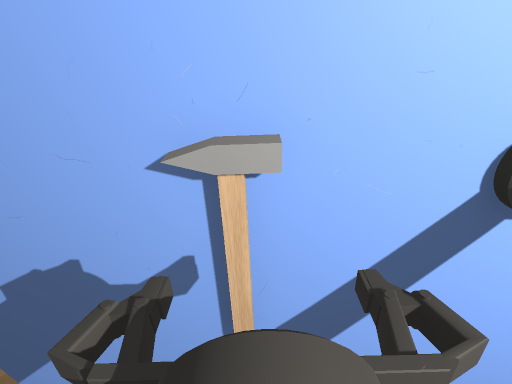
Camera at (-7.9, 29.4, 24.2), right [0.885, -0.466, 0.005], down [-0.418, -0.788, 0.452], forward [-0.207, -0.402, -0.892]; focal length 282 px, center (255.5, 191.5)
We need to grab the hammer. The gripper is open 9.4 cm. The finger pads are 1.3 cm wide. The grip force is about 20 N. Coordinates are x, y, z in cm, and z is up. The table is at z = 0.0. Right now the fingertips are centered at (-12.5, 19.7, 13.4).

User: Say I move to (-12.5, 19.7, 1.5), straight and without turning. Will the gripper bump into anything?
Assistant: No.
